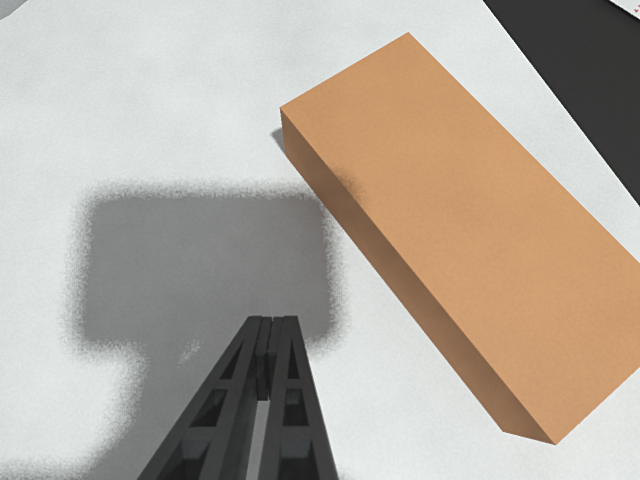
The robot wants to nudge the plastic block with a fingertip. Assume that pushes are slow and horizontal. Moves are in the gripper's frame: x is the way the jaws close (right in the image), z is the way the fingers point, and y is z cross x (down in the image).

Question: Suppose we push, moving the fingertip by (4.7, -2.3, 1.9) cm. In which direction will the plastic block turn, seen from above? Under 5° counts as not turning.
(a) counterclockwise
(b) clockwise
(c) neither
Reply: c
